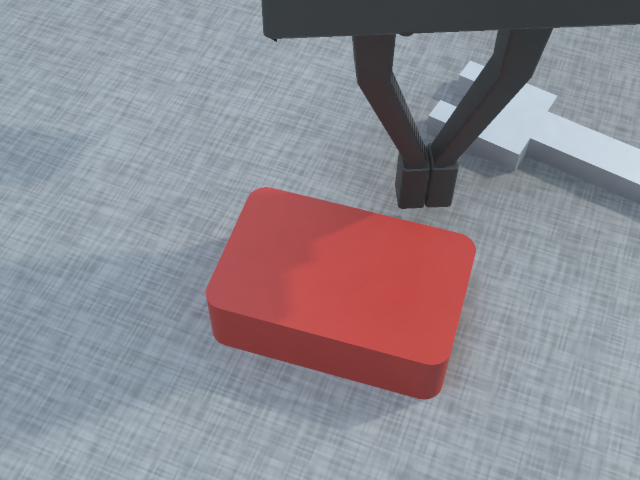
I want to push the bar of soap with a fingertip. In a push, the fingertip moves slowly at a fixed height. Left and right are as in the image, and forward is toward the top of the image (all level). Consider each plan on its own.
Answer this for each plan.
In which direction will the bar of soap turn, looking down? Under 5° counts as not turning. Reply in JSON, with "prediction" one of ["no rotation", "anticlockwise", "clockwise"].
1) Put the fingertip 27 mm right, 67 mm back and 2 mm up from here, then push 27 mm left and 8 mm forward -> {"prediction": "no rotation"}
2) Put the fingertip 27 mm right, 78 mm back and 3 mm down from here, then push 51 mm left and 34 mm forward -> {"prediction": "no rotation"}
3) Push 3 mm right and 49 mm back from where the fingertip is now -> {"prediction": "clockwise"}
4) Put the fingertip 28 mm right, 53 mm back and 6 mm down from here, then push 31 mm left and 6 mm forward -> {"prediction": "no rotation"}
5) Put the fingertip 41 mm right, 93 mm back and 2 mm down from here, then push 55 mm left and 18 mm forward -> {"prediction": "clockwise"}
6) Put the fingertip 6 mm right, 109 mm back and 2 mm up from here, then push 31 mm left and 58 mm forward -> {"prediction": "anticlockwise"}
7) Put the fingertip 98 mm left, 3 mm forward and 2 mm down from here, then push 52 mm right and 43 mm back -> {"prediction": "anticlockwise"}
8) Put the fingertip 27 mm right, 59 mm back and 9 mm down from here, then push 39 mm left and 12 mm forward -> {"prediction": "no rotation"}
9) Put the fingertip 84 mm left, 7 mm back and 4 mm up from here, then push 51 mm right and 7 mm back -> {"prediction": "clockwise"}
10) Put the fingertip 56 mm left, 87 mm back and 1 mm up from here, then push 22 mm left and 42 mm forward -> {"prediction": "clockwise"}
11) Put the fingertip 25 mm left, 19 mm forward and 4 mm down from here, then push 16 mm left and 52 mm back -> {"prediction": "anticlockwise"}
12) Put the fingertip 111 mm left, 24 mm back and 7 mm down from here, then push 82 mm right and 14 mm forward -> {"prediction": "clockwise"}
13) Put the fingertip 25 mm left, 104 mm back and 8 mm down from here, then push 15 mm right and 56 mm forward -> {"prediction": "anticlockwise"}
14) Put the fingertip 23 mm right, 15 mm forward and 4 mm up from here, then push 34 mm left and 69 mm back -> {"prediction": "clockwise"}
